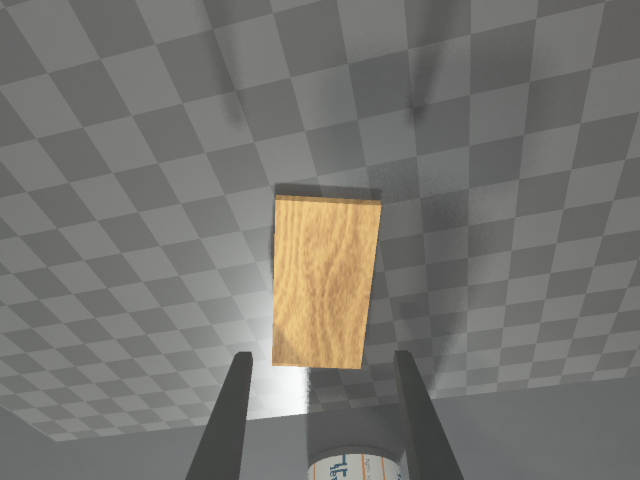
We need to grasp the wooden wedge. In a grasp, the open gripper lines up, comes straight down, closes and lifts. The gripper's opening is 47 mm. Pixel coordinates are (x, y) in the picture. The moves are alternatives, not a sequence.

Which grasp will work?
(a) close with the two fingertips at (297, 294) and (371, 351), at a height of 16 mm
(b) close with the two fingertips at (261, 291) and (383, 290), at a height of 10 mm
(b)

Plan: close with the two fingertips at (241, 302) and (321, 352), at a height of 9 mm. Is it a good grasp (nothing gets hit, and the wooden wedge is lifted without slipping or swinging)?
No.

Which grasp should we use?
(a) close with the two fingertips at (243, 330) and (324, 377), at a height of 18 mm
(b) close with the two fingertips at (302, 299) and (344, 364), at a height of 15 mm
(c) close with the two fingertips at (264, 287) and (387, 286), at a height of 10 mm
(c)
